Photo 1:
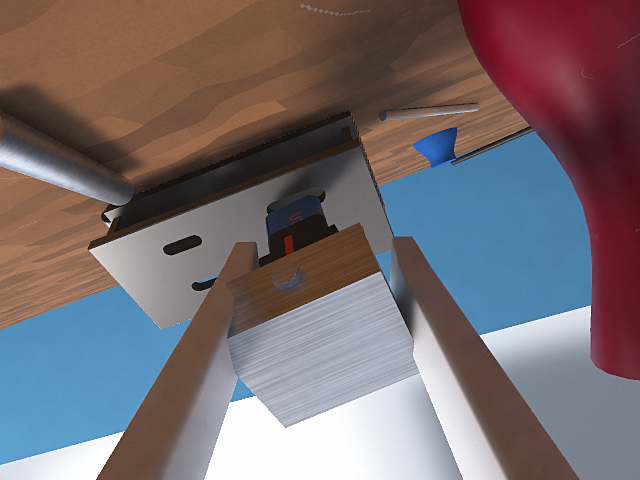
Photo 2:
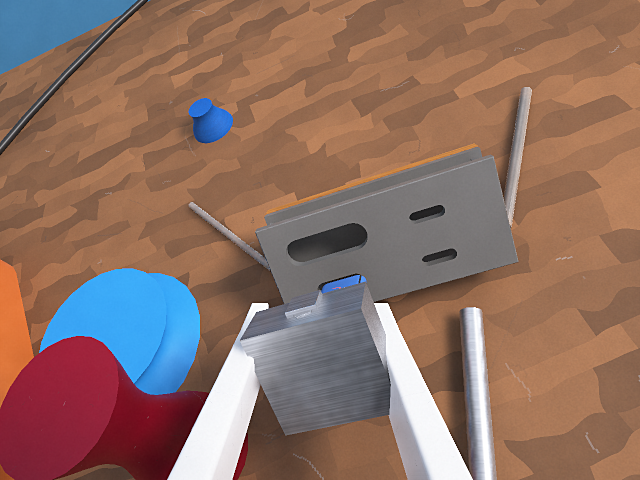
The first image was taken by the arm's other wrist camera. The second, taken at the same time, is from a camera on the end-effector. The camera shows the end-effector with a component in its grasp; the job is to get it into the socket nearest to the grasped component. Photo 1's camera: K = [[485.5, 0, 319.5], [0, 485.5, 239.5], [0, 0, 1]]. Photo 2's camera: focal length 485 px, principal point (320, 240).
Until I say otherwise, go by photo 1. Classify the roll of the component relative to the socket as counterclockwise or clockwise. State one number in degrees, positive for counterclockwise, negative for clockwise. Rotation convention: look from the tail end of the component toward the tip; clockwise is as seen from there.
2

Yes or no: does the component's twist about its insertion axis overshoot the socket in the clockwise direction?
No

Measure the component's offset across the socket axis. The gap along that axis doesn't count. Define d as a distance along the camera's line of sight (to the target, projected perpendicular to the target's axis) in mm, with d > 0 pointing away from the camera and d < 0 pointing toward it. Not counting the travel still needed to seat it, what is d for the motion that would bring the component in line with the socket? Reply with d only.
-1.4

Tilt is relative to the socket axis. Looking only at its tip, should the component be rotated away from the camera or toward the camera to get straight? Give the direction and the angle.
Toward the camera, 2°

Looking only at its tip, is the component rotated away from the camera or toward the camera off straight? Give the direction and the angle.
Away from the camera, 2°

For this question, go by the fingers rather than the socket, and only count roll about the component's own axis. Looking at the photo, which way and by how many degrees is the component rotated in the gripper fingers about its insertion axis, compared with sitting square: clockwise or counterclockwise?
counterclockwise, 21°

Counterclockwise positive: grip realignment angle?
-21°

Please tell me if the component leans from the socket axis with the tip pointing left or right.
left

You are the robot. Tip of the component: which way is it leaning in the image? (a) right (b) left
b

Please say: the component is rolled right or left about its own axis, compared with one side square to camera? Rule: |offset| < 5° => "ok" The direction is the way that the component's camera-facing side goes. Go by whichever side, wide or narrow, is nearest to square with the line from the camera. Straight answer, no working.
left
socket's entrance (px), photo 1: (296, 203)
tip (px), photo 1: (292, 210)
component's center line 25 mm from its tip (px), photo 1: (302, 254)
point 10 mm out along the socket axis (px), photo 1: (297, 219)
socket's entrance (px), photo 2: (340, 285)
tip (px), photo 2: (344, 285)
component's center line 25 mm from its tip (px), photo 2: (337, 313)
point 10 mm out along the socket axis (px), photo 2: (340, 295)
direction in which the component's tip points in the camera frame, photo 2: [0.16, -0.35, 0.92]
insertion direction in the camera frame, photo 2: [0.07, -0.33, 0.94]
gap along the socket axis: 2.3 mm
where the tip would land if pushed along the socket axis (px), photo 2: (344, 282)
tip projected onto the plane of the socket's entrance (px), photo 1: (291, 206)
